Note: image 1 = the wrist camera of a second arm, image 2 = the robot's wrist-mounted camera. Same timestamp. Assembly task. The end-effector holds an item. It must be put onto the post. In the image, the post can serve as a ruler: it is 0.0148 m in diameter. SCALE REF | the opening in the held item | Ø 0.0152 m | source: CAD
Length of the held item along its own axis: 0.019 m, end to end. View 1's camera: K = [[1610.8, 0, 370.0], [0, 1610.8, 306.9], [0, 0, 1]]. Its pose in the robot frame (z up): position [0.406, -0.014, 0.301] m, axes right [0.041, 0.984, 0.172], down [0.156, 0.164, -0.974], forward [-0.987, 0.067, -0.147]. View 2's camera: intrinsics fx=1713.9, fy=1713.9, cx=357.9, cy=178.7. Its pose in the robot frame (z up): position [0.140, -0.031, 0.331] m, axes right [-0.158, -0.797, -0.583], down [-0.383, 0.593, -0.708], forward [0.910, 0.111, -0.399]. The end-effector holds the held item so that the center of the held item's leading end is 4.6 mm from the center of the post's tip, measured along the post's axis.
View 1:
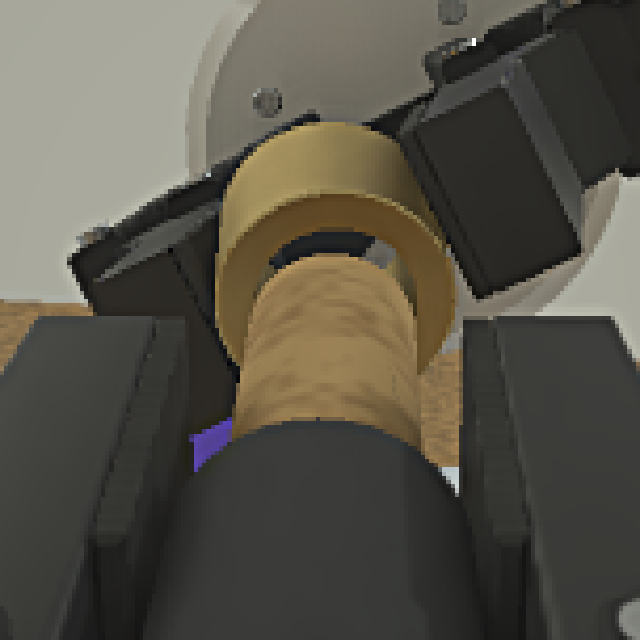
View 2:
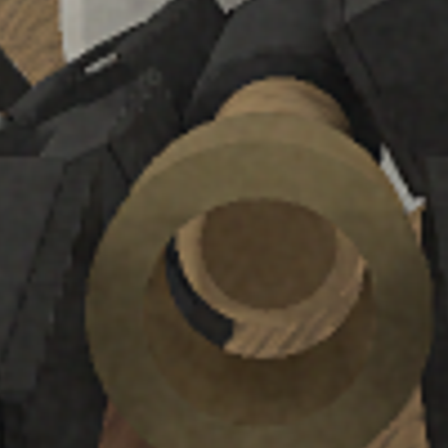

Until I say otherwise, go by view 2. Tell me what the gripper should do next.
Swing the item's back end 4.2 deg toward the bottom of the picture, pivoting on its leading end. Then push it straight on.
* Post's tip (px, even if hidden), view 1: (332, 322)
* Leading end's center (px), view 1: (335, 303)
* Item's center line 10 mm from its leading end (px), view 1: (332, 260)
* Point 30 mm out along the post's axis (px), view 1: (338, 215)
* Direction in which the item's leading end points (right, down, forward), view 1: [0.05, 0.43, -0.90]
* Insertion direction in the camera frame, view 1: [0.00, 0.38, -0.93]
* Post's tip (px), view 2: (268, 244)
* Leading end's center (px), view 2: (264, 260)
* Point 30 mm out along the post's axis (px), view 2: (253, 363)
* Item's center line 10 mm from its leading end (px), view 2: (262, 286)
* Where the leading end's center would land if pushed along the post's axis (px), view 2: (266, 245)
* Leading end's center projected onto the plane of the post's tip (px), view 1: (334, 322)

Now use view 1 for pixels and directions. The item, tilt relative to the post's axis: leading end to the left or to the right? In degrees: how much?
3.1 deg right
